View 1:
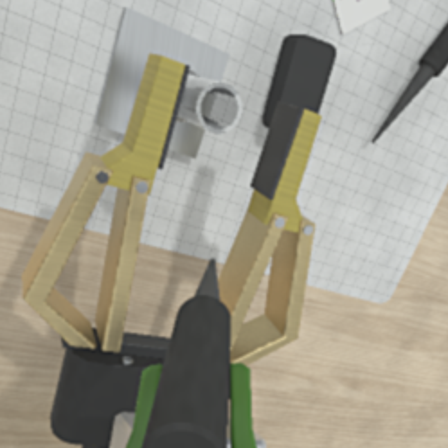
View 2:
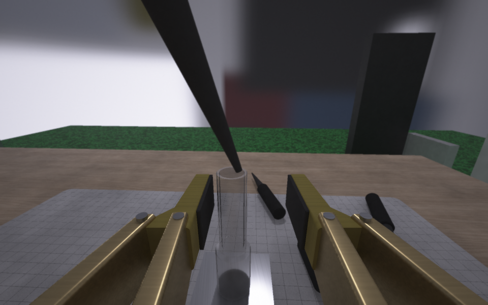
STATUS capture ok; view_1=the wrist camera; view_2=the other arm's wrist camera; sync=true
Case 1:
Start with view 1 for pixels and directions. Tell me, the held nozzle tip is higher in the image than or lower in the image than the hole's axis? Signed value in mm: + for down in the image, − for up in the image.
49
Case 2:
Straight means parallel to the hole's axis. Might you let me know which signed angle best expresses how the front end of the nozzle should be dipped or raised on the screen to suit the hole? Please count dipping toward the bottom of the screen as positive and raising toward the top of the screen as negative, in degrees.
-3.4°
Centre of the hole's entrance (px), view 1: [219, 108]
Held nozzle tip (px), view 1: [212, 260]
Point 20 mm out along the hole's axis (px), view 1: [238, 115]
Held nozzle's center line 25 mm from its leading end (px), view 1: [209, 285]
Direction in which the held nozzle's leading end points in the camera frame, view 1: [0.00, -0.42, 0.91]
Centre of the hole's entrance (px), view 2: [231, 172]
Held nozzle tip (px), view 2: [239, 170]
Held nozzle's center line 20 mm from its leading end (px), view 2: [211, 106]
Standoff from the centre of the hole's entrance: 23 mm
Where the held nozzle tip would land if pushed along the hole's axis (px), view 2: [239, 235]
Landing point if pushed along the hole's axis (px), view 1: [194, 240]
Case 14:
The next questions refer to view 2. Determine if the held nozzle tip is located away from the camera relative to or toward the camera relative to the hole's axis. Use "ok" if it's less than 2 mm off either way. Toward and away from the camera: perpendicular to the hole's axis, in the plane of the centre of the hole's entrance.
Toward
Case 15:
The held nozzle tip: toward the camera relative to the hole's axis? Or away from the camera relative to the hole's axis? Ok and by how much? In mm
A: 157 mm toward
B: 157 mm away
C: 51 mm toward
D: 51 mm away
C
